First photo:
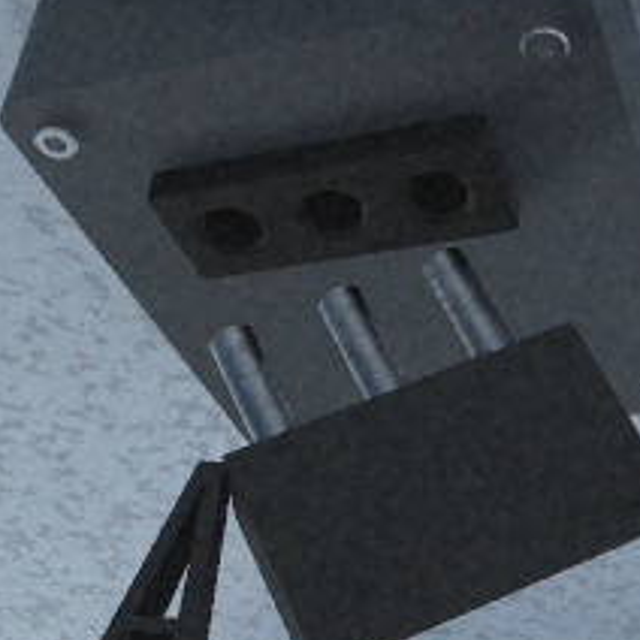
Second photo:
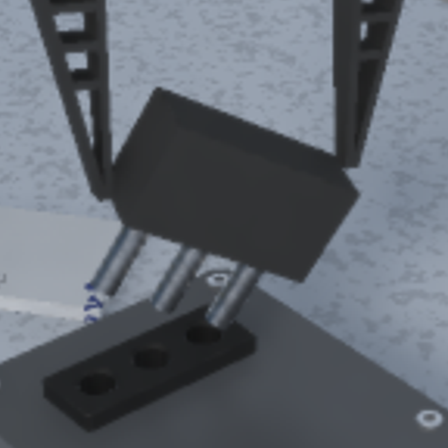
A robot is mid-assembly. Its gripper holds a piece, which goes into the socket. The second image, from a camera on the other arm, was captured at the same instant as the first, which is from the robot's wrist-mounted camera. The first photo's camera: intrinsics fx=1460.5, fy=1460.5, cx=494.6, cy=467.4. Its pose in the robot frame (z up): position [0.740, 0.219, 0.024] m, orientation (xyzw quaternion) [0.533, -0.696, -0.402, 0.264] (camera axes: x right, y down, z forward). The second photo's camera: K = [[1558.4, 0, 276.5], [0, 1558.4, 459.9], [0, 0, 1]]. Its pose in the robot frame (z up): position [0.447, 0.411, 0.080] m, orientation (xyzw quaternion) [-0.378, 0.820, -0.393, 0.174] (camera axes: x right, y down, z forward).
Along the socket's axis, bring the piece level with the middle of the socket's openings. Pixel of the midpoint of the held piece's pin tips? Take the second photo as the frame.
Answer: (163, 355)

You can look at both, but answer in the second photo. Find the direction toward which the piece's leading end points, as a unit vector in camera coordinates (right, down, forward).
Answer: [-0.51, 0.73, 0.46]

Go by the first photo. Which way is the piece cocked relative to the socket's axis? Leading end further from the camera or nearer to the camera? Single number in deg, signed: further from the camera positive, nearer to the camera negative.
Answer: -1

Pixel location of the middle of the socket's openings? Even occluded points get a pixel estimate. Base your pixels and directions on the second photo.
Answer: (151, 356)

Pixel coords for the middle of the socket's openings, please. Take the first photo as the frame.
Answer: (332, 215)

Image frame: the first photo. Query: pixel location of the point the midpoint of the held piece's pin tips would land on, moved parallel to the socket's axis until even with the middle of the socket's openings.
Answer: (351, 221)

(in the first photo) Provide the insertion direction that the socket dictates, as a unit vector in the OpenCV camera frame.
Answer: [0.06, -0.84, 0.54]

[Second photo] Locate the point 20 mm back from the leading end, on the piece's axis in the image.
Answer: (217, 213)

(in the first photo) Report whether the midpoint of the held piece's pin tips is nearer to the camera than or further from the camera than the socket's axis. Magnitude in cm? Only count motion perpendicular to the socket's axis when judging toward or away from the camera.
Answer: 0.0 cm

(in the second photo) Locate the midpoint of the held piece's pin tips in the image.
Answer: (161, 304)

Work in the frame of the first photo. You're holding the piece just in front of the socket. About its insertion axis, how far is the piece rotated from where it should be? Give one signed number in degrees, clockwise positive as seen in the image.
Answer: +20°

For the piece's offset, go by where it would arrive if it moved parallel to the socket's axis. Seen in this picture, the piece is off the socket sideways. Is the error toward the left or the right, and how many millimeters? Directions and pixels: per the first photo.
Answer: Toward the right, 2 mm

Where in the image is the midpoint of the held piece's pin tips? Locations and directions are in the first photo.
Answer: (339, 300)

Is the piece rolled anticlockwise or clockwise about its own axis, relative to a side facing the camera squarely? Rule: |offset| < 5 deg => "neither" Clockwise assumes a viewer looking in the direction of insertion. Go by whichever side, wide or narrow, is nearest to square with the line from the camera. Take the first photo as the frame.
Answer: clockwise

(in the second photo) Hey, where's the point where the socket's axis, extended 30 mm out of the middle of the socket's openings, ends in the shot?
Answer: (144, 209)

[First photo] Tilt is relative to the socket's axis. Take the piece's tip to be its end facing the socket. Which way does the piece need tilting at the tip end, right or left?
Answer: Right

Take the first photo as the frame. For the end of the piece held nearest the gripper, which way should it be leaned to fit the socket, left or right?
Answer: left
